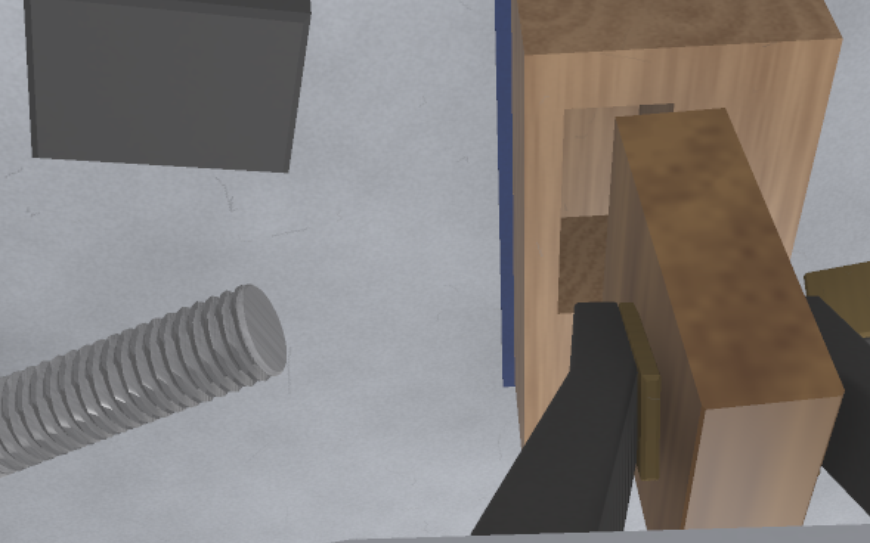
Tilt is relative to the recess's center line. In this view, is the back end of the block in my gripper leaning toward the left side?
No
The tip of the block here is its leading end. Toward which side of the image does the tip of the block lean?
Left
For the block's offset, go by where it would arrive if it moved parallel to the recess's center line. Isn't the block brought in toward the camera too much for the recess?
Yes
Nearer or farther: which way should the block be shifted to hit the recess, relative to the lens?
Farther
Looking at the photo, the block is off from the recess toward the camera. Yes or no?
Yes
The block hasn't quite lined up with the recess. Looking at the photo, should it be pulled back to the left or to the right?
It should be pulled back to the left.
